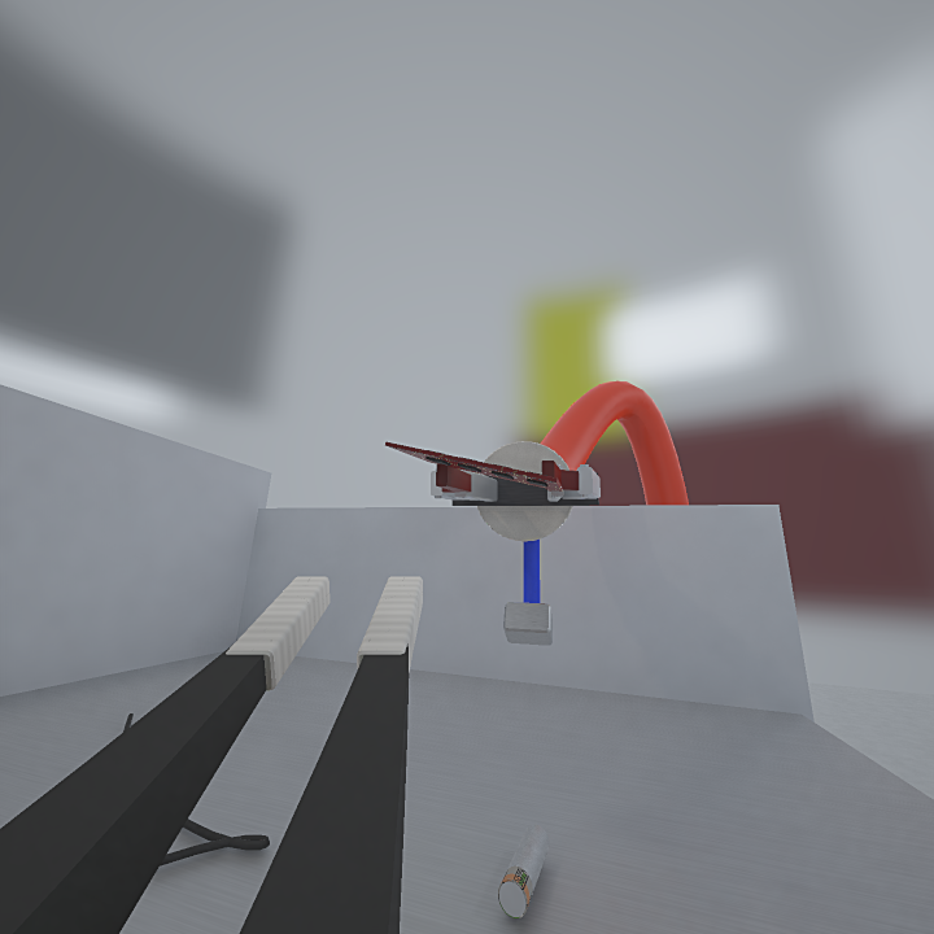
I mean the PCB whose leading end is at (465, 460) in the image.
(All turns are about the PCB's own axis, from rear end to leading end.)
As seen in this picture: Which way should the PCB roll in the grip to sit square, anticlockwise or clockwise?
anticlockwise
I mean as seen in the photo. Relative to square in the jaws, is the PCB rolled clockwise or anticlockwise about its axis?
clockwise
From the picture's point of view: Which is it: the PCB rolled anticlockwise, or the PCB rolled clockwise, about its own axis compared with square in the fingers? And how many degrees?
clockwise, 14 deg
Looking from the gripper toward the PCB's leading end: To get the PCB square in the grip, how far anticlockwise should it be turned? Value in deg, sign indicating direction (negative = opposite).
-14
